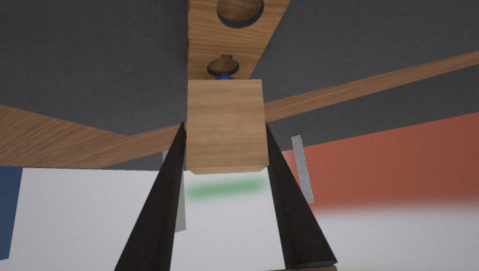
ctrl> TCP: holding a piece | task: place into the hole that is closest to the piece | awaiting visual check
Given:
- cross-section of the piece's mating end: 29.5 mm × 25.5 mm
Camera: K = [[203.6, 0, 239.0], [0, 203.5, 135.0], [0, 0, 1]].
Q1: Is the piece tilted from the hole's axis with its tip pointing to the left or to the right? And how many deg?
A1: 4° right
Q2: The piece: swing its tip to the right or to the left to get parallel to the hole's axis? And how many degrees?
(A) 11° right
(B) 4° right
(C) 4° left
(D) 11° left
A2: C
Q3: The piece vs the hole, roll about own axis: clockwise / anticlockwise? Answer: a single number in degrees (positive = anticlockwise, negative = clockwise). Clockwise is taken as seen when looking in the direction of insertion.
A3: 11
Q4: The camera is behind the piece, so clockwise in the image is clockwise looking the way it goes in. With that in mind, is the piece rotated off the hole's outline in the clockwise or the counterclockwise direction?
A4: It's rotated off in the counterclockwise direction.
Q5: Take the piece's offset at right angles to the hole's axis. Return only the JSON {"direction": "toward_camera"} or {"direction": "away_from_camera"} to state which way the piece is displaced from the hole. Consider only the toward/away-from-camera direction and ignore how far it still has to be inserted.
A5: {"direction": "away_from_camera"}
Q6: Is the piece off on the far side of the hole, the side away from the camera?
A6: Yes
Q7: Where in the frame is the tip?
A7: (224, 82)
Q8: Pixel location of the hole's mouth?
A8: (223, 68)
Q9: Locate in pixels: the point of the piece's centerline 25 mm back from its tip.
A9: (225, 109)
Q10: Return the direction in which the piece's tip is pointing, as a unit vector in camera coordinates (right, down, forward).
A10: [-0.05, -0.96, 0.28]
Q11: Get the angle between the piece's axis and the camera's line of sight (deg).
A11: 59
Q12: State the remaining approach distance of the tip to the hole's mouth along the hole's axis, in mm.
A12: 9.3 mm
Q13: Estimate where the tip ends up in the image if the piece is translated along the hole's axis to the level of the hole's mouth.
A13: (223, 73)
